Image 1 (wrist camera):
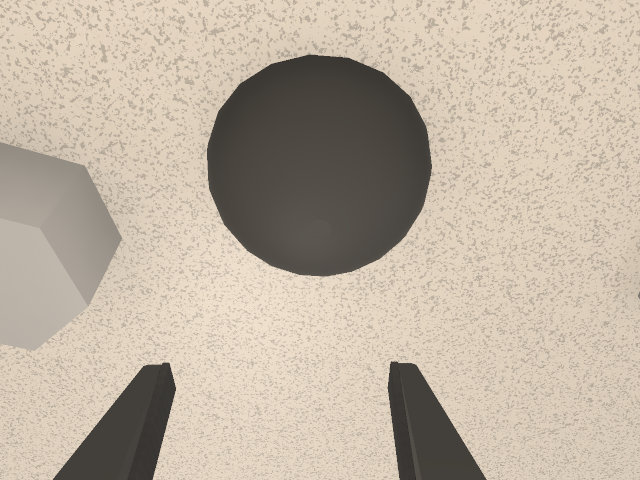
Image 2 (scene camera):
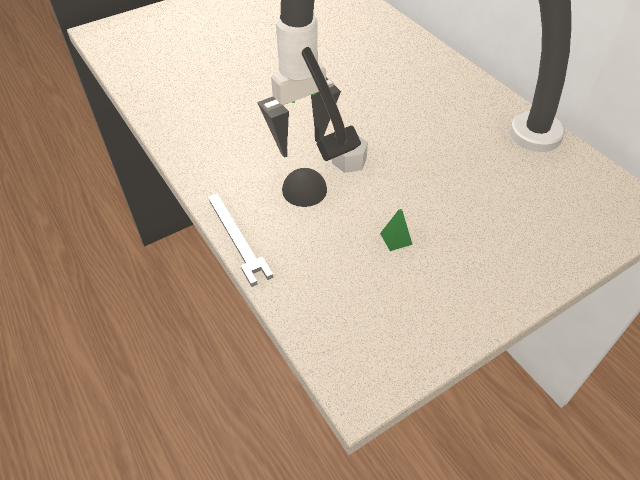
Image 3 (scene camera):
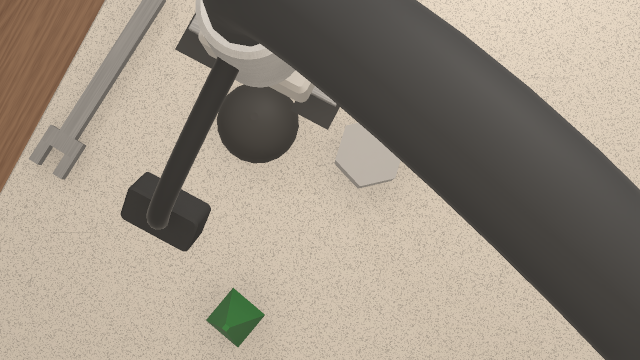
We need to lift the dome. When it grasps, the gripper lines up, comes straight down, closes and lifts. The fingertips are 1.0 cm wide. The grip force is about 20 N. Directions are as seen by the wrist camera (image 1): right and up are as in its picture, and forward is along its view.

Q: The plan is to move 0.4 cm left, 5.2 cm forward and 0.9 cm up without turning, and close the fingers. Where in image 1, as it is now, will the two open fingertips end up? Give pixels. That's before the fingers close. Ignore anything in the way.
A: (202, 313) and (357, 312)

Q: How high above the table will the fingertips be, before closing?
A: 2.0 cm

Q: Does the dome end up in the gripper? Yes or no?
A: No

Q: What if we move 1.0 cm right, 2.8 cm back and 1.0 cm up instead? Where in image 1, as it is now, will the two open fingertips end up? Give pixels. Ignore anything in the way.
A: (186, 360) and (457, 359)

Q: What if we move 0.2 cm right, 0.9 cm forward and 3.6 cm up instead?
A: (187, 235) and (390, 234)

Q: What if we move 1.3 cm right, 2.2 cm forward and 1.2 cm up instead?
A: (238, 315) and (423, 314)
